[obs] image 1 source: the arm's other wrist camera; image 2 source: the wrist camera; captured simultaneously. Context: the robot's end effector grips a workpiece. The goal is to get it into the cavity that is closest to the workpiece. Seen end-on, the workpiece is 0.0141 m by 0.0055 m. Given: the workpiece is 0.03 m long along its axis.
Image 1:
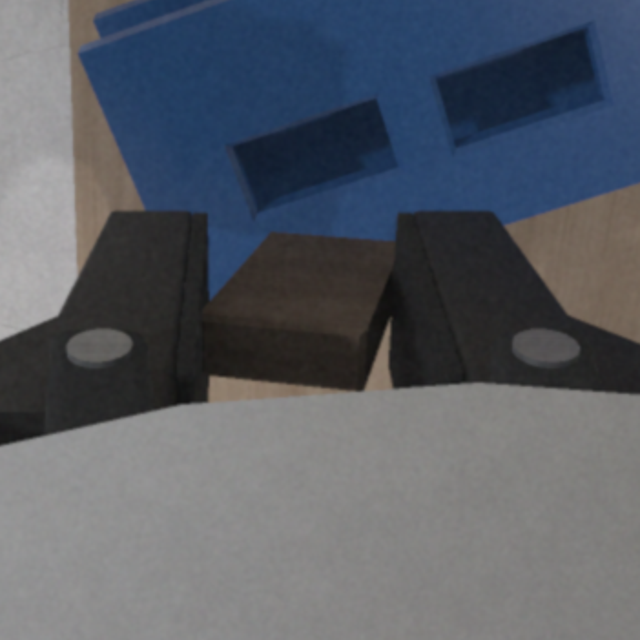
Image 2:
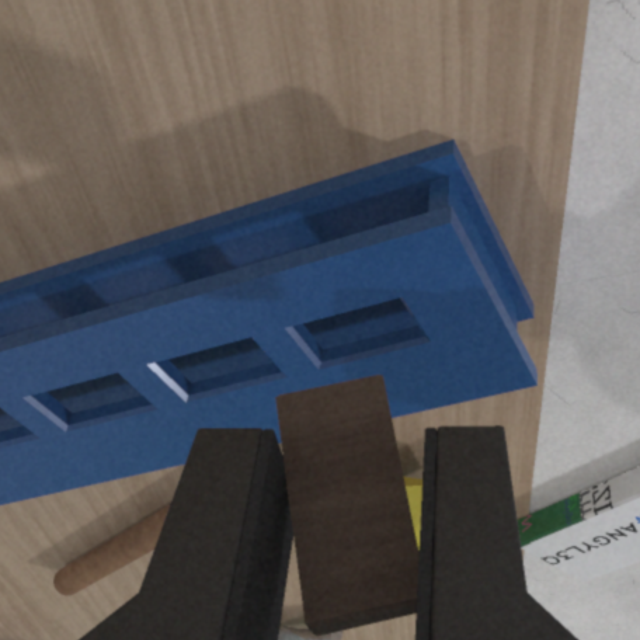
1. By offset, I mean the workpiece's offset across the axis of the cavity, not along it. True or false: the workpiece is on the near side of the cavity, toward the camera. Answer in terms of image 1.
False

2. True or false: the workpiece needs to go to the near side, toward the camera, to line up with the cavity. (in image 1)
True

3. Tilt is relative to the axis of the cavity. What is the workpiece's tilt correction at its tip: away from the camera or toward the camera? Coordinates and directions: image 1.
The tip needs 13.2° toward the camera.

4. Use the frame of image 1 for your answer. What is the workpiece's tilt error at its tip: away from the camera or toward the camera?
The tip is off by 13.2° away from the camera.

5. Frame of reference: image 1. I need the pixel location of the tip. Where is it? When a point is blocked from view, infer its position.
(335, 260)

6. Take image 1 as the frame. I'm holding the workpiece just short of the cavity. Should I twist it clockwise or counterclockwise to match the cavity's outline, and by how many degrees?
Counterclockwise, 19.6 degrees.

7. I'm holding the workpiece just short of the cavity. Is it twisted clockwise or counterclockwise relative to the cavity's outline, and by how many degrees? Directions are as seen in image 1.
Clockwise, 19.6 degrees.

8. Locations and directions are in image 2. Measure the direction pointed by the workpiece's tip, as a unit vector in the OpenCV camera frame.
[-0.22, -0.84, 0.50]

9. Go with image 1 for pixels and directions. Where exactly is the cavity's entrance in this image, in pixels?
(316, 159)

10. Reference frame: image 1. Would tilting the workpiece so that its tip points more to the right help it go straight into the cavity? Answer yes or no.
no

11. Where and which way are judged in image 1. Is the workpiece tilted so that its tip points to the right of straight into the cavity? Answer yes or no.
yes

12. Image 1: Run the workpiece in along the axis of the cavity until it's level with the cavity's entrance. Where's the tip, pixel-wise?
(326, 204)

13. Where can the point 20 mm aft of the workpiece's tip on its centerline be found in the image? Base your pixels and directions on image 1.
(301, 317)

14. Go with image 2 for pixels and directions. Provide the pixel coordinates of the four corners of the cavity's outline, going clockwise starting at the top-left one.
(291, 329), (399, 301), (424, 340), (320, 366)

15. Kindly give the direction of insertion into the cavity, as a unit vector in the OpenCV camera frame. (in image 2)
[0.02, -0.75, 0.66]

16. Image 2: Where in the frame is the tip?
(331, 392)

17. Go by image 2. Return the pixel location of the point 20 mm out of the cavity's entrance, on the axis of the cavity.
(344, 448)

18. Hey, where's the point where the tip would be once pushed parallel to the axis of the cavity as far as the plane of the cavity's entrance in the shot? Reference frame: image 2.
(343, 309)

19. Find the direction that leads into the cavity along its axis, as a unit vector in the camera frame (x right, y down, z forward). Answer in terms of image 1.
[0.00, -0.44, 0.90]

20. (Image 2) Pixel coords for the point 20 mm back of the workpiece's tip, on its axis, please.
(356, 536)

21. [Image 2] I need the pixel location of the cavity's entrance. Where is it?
(358, 335)

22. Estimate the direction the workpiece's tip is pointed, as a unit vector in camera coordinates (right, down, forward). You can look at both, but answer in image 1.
[0.23, -0.26, 0.94]

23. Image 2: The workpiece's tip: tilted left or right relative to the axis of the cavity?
Left

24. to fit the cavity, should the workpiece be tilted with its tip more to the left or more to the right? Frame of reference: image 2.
right
